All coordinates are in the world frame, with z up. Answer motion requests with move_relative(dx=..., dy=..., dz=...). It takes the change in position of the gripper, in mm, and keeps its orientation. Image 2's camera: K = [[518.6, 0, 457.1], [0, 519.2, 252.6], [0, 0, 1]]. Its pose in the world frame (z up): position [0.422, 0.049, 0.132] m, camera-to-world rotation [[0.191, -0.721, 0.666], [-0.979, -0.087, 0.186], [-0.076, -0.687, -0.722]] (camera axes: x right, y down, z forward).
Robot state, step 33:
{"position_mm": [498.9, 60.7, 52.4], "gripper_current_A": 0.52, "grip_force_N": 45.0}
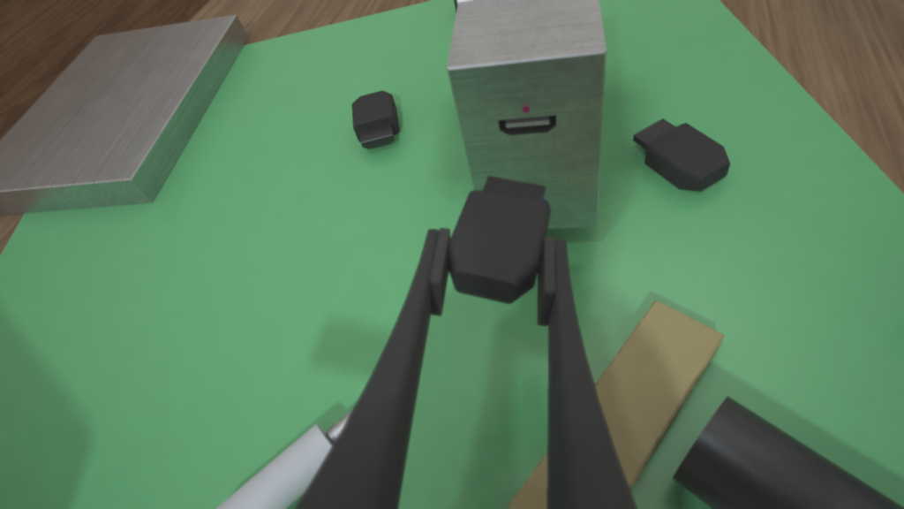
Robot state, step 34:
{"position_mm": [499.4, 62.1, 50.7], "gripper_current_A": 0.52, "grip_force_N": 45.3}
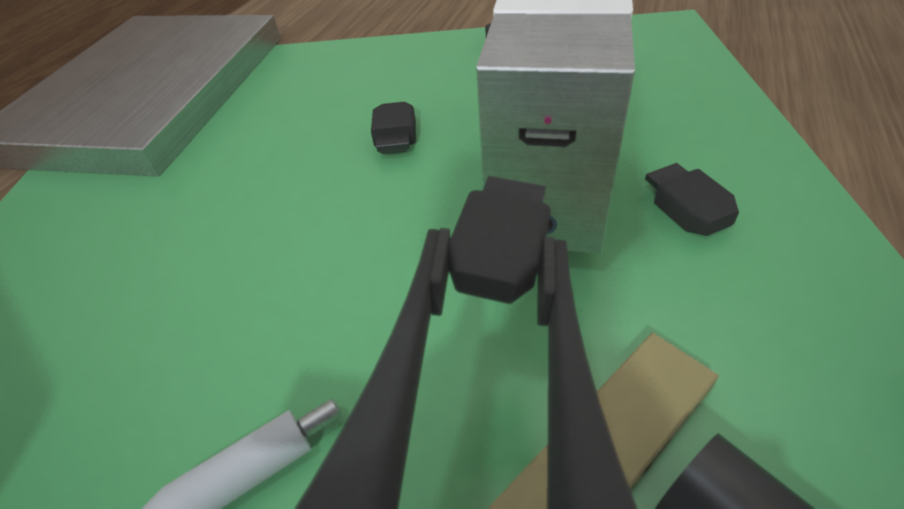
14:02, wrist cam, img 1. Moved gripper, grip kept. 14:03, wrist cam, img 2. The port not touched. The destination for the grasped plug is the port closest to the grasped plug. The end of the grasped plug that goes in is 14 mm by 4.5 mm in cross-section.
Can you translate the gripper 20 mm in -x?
move_relative(dx=-20.0, dy=0.0, dz=0.0)
